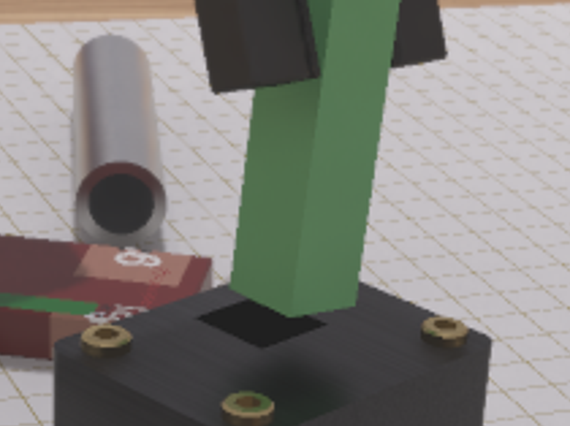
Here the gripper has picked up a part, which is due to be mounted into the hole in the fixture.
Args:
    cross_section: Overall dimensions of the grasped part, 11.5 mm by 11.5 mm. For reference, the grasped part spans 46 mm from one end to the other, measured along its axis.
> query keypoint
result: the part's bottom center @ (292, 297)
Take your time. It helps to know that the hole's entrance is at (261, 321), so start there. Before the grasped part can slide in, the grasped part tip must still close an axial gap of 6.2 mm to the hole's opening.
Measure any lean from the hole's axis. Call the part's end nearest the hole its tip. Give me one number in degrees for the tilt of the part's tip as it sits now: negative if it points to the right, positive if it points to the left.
+4°
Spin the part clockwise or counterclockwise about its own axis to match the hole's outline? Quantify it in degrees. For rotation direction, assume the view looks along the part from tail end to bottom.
4° counterclockwise
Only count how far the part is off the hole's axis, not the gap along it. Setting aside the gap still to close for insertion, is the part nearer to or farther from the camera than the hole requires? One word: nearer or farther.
nearer
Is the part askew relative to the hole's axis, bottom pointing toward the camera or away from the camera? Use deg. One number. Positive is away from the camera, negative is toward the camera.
-5
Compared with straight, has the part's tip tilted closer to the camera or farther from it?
Closer to the camera.
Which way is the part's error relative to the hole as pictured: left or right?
Right
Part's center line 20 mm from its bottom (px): (312, 147)
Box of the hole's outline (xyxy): [193, 294, 328, 349]
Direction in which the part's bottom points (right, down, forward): [-0.17, 0.92, 0.35]
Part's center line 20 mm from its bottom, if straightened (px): (301, 150)
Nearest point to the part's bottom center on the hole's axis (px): (264, 278)
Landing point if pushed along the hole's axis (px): (289, 340)
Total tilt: 6°
